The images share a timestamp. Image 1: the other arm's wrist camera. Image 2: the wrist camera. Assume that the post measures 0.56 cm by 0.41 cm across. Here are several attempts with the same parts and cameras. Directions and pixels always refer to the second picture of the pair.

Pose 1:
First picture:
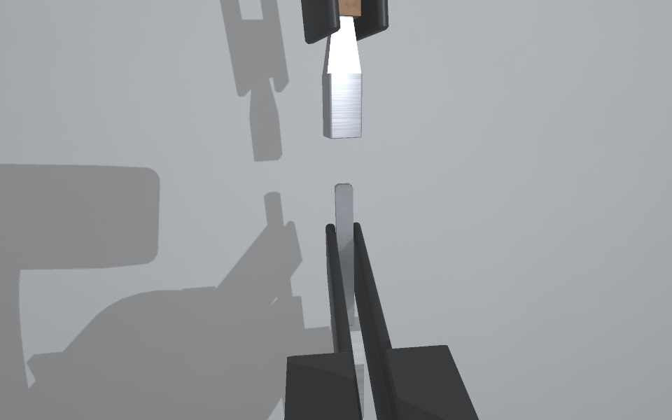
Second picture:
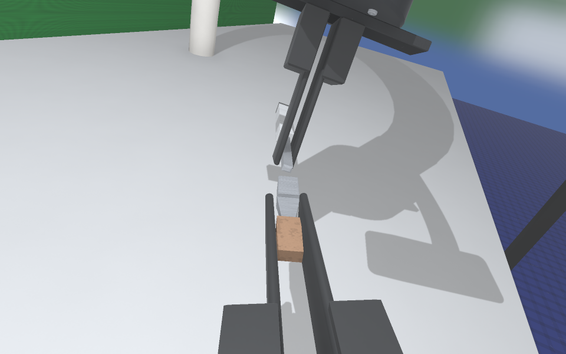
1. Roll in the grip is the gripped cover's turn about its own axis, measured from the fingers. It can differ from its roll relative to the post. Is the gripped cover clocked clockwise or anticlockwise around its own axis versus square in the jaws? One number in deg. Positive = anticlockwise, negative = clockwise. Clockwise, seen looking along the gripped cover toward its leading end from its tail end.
-4.3

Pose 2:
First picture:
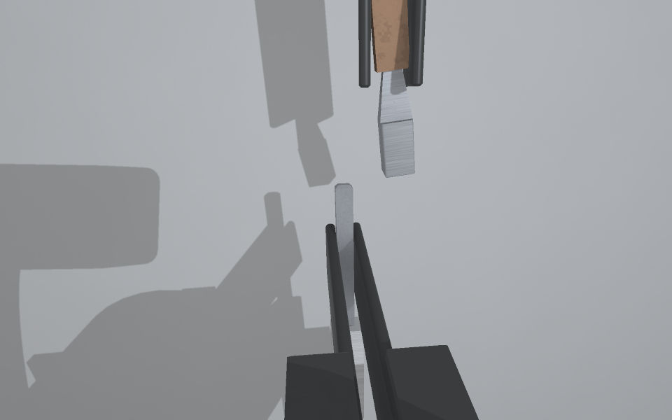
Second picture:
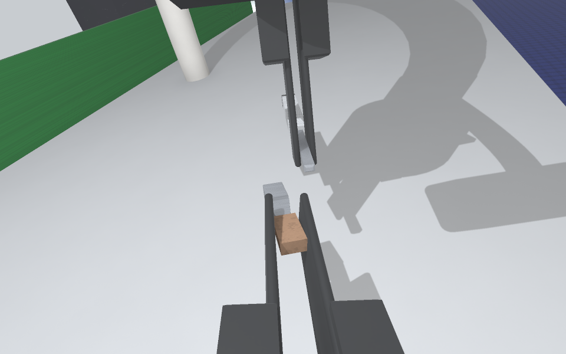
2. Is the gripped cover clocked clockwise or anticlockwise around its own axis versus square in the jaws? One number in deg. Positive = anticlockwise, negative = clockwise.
6.8

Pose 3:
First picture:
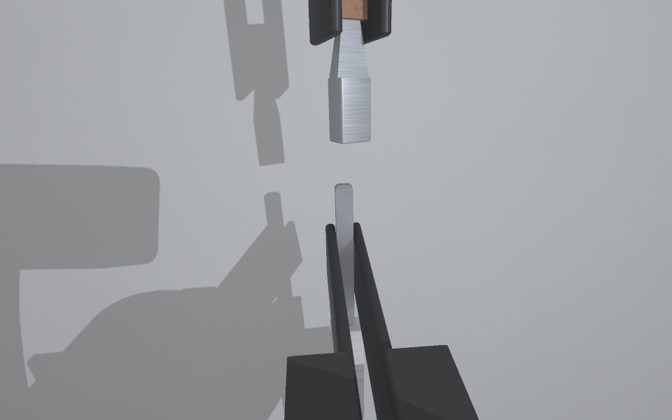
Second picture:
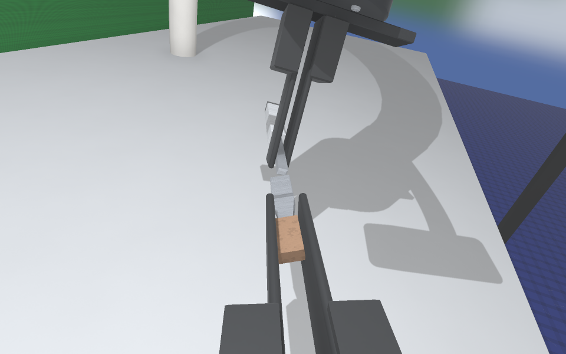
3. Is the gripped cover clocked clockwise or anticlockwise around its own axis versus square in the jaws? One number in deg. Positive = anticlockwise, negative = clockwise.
9.5

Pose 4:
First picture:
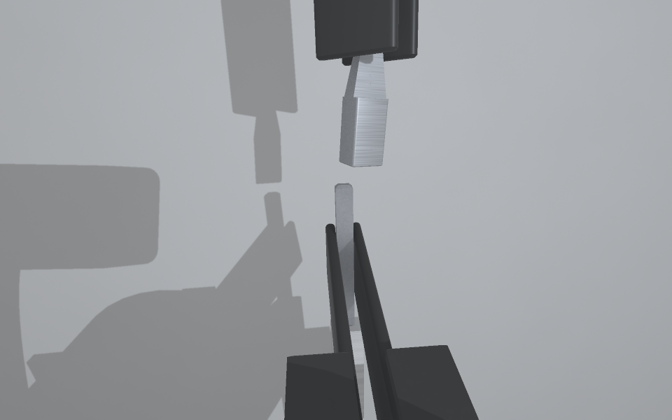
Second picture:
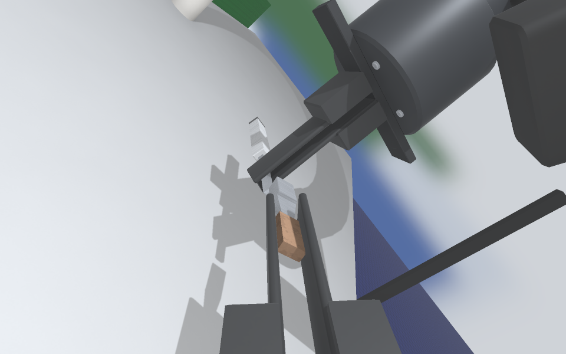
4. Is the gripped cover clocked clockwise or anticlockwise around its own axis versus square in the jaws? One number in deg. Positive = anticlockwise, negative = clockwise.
-31.5

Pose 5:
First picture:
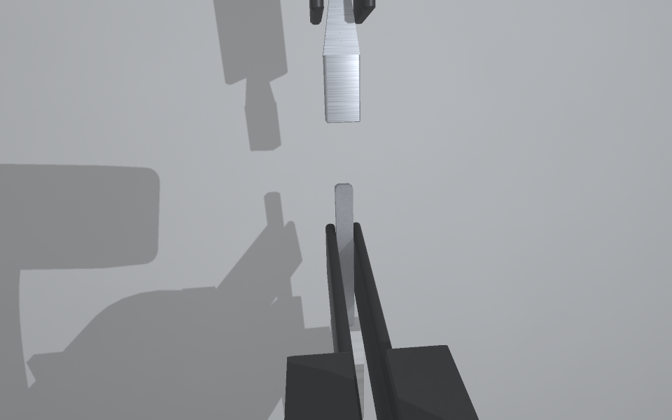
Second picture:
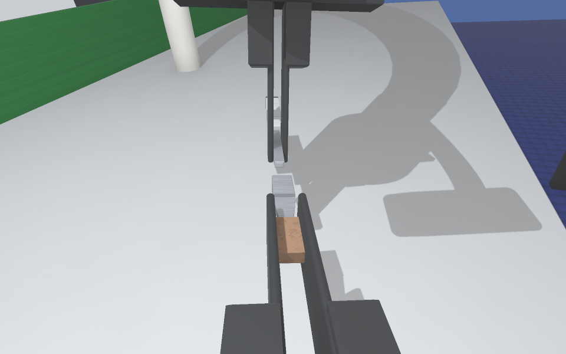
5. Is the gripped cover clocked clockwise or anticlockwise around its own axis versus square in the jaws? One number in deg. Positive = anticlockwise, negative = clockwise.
0.0
